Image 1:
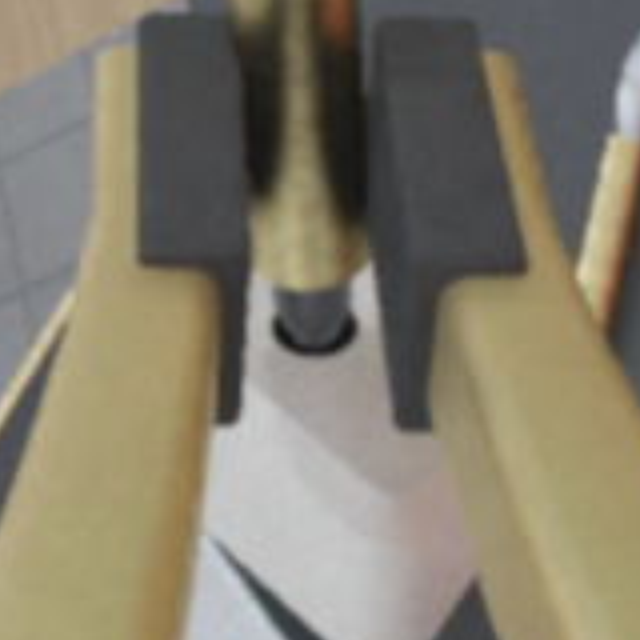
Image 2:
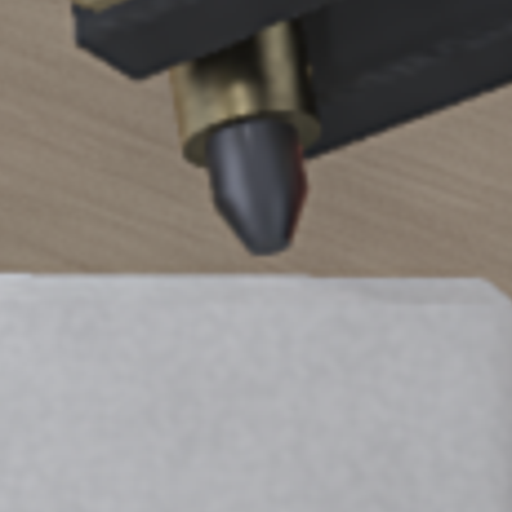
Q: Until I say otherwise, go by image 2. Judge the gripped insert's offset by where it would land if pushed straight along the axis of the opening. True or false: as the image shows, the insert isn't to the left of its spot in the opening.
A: True

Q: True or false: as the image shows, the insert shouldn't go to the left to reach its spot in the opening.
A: False

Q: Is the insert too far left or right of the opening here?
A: right

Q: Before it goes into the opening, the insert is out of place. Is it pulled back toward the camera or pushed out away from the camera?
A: Pulled back

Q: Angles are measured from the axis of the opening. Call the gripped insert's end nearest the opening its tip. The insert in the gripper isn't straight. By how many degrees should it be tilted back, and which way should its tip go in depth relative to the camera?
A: 3°, tip away from the camera

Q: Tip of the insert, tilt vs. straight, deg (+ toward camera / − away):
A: 3°

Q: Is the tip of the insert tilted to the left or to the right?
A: The tip is tilted to the right.
